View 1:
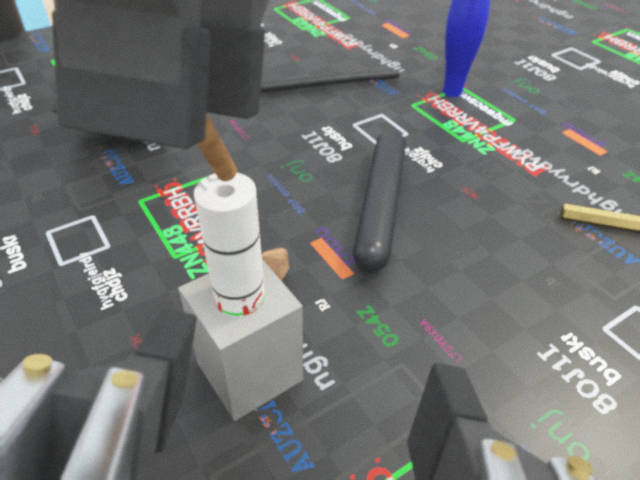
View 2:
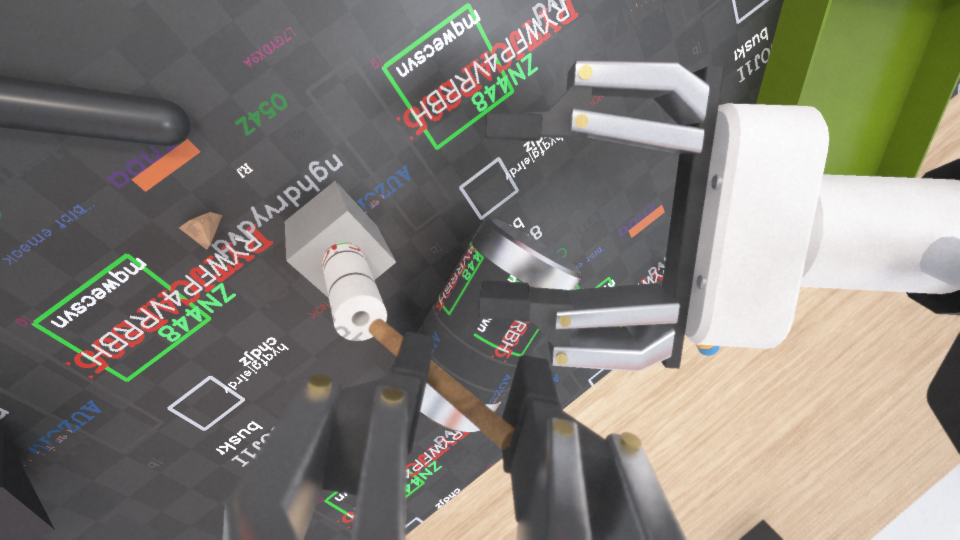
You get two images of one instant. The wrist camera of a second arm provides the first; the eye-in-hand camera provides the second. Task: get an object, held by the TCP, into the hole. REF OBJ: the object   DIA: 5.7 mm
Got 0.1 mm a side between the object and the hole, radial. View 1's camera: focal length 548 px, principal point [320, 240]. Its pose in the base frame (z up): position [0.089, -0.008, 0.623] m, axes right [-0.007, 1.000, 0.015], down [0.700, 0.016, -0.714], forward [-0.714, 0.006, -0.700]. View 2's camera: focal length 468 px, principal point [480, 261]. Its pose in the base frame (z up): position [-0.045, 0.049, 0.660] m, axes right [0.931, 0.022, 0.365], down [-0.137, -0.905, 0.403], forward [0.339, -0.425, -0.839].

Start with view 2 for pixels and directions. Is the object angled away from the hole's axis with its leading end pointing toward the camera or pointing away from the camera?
Toward

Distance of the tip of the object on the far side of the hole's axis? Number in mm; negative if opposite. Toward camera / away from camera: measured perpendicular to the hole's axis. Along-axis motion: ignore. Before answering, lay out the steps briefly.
View 2: leading end at [376, 326], hole at [360, 318]
View 1: leading end at [226, 172], hole at [224, 190]
Let g be the gap along the axis, d the offset away from view 2's camera, and s the offset to the right in view 2
s ≈ 3.8 mm
In view 2 it looks 3.8 mm out along the axis: 0.53 g + 0.85 d - 0.02 s = 3.8
In view 1 it looks 4.8 mm out along the axis: 0.78 g + 0.02 d - 0.63 s = 4.8
Solving: g = 9.3 mm, d = -1.2 mm
Answer: -1.2

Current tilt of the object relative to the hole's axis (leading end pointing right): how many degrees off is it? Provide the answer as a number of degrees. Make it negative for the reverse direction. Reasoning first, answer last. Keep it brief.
Leading end at [376, 326]
50 mm back along its center line: [490, 423]
If it were straight, that would be at [415, 441]
The difference has a component of 80.7 px right
At about 4.2 px/mm, that's 80.7 / 4.2 = 19.2 mm
Its back end leans asin(19.2 / 50) = 23° that way, so its leading end points left
Answer: -23

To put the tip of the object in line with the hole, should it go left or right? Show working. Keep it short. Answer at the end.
Leading end at [376, 326], hole at [360, 318]
Gap along the axis ≈ 9.3 mm
Pushed straight in, it lands at [371, 311]
Its miss has a component of 11.9 px right
Scale that way ≈ 3.12 px/mm
Offset = 11.9 / 3.12 = 3.8 mm
Answer: Left
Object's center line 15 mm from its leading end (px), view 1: [209, 143]
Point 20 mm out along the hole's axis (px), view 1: [216, 130]
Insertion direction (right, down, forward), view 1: [-0.01, 0.71, 0.70]
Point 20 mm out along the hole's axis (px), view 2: [371, 352]
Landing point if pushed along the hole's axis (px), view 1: [230, 199]

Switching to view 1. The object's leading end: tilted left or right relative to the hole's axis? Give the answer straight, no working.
Right

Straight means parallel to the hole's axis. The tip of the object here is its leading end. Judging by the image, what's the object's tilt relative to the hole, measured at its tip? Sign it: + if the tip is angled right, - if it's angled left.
12°
